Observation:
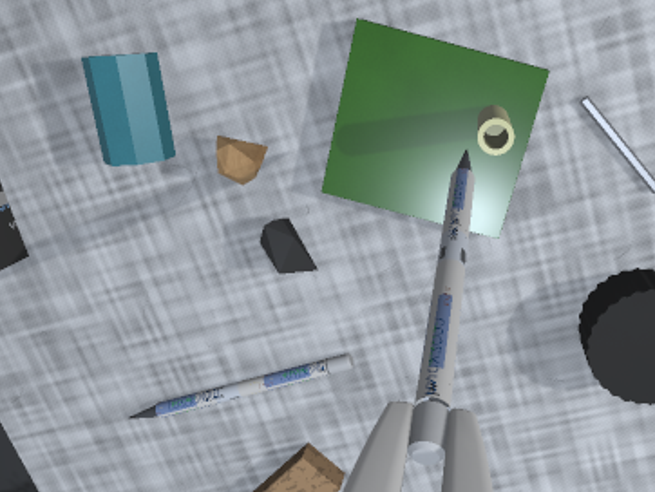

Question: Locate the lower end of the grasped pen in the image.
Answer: (466, 150)
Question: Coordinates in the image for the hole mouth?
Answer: (495, 137)
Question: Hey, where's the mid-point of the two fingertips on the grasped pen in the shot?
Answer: (431, 412)
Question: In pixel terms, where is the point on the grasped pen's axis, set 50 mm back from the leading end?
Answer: (453, 247)
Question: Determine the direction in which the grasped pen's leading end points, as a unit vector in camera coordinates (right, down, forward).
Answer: [0.10, -0.63, 0.77]
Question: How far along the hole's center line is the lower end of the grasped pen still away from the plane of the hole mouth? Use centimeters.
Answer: Can't tell exactly when looking along the axis: probably 0.00 to 0.70 cm. A look from the side would settle it.
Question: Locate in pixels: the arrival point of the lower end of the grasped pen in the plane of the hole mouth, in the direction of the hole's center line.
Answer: (466, 149)
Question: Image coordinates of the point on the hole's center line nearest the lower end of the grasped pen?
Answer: (496, 137)
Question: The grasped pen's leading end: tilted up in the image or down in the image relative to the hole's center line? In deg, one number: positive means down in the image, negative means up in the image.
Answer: -21
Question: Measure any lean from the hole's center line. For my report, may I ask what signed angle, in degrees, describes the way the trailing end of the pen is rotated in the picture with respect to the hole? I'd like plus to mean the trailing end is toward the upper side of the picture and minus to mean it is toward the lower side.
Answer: -21°
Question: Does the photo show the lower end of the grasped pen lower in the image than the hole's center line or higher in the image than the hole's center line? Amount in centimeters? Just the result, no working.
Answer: Lower, 0.43 cm
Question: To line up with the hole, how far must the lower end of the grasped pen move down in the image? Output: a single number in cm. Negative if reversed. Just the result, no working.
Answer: -0.43
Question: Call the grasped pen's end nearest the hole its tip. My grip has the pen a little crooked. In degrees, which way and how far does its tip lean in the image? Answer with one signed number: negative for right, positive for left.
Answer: -3°
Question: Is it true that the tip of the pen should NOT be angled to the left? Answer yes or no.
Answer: no
